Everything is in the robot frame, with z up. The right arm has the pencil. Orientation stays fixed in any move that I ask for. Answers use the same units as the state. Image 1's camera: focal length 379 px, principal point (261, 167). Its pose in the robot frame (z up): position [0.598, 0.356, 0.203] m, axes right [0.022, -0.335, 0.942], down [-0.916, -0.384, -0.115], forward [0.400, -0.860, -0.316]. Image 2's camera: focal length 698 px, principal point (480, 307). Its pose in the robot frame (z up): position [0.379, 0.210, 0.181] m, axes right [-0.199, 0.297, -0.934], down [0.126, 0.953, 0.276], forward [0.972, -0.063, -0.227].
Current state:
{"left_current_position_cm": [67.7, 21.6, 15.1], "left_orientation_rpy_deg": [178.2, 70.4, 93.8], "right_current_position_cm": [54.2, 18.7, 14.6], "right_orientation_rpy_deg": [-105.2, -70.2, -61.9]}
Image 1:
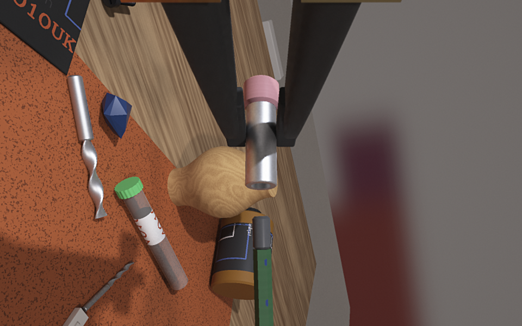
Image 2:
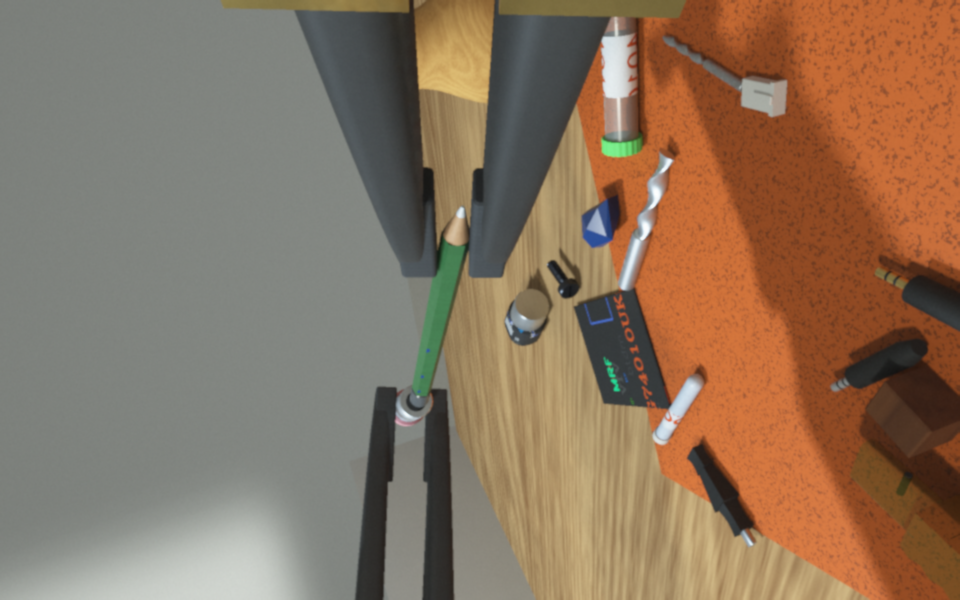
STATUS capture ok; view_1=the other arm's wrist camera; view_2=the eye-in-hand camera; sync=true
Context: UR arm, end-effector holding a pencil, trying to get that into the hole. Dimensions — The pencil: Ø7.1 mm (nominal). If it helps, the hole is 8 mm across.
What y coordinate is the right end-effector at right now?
18.7
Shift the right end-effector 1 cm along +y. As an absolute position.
[54.2, 19.7, 14.6]
